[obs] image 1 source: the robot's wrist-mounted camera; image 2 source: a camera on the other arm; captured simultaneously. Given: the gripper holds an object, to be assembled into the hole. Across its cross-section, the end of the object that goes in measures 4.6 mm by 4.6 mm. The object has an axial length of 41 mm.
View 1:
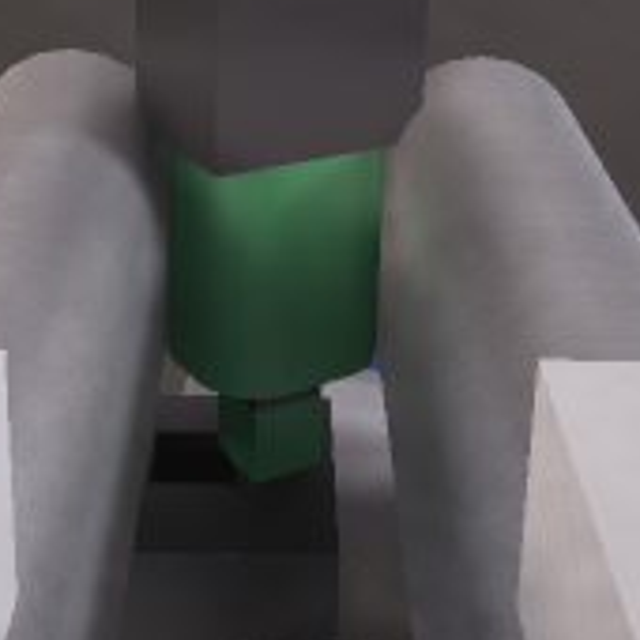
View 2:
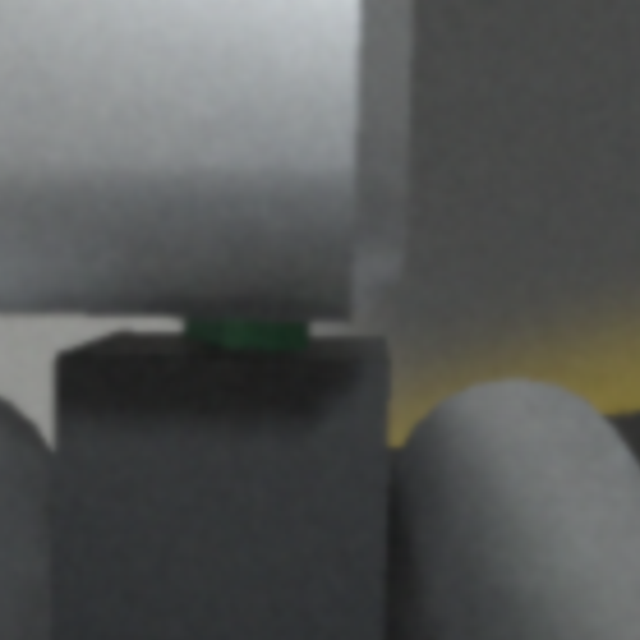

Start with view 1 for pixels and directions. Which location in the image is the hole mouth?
(194, 456)

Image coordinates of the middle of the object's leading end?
(268, 455)

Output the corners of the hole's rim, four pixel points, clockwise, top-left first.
(156, 430), (238, 431), (234, 484), (147, 483)

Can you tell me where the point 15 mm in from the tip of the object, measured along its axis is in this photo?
(274, 226)

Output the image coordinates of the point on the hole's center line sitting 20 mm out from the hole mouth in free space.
(194, 156)

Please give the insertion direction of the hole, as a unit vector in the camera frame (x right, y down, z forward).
[-0.02, 0.96, 0.28]

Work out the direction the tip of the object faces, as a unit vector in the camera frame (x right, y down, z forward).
[-0.02, 0.98, 0.21]

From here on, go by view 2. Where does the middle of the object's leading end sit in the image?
(243, 343)

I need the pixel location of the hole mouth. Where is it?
(255, 344)

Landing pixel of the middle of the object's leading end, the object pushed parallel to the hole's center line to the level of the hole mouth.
(243, 351)

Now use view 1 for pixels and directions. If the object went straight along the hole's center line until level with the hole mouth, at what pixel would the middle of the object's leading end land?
(268, 460)

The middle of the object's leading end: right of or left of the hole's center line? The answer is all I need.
right

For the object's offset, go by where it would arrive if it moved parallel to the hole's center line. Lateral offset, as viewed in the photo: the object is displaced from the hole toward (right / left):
Right

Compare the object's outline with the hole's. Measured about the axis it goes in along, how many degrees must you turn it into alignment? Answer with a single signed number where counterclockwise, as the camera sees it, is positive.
-31 degrees

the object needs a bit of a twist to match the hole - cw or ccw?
cw

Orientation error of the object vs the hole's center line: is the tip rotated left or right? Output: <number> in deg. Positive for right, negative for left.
0

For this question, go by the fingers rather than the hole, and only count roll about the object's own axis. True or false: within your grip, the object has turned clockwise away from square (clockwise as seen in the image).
False

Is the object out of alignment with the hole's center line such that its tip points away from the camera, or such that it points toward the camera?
toward

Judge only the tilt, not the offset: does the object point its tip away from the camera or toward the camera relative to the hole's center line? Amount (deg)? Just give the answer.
4° toward

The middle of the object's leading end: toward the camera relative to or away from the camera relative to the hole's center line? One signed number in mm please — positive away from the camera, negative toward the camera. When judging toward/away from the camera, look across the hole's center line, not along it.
-0.4
